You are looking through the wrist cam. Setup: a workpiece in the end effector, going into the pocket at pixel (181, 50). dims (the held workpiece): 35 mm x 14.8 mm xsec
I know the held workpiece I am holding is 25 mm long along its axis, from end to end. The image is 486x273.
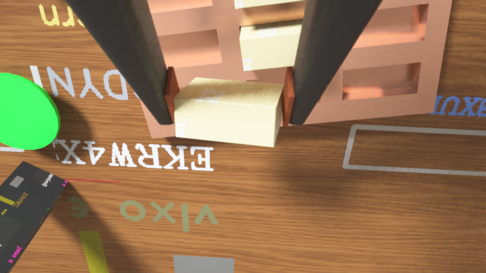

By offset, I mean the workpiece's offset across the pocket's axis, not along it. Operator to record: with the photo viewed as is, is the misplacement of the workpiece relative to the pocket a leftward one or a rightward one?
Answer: Rightward

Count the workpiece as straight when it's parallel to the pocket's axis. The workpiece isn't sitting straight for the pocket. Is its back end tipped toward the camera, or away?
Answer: Toward

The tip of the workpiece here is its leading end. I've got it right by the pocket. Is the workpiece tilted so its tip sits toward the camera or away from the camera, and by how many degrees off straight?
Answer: Tip away from the camera, 3°

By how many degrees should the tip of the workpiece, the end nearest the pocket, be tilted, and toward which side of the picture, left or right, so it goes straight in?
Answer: 11° to the left

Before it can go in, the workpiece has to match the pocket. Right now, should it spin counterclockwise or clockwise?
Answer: counterclockwise

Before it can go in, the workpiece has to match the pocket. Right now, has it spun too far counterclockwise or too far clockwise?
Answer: clockwise

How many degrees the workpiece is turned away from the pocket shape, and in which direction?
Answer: 8° clockwise
